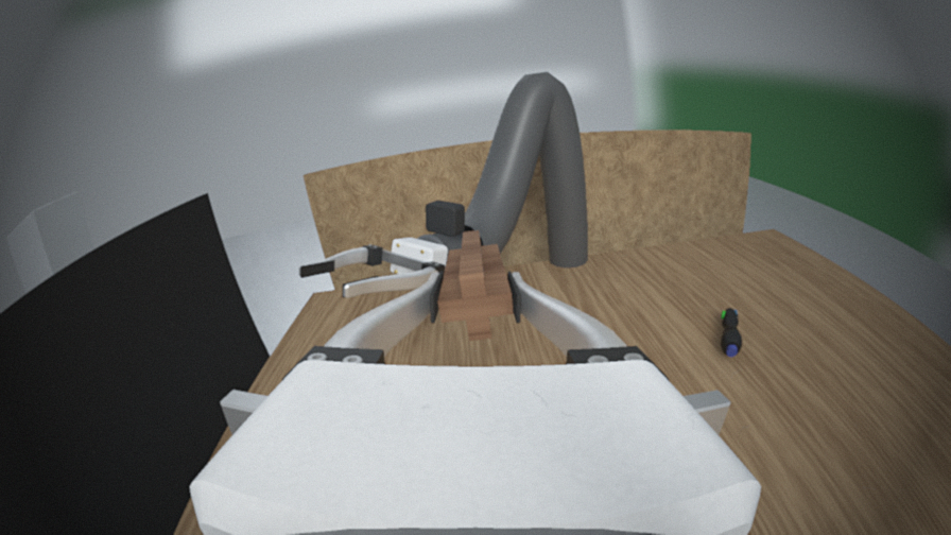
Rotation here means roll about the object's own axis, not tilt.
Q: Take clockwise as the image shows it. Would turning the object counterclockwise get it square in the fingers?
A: No
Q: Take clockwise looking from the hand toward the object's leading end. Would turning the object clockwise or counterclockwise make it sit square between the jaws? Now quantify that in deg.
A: Clockwise, 7°
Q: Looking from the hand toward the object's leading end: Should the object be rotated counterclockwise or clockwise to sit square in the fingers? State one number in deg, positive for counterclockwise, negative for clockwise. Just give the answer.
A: -7
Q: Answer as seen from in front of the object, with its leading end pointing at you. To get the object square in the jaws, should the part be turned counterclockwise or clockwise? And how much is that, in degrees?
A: Counterclockwise, 7°
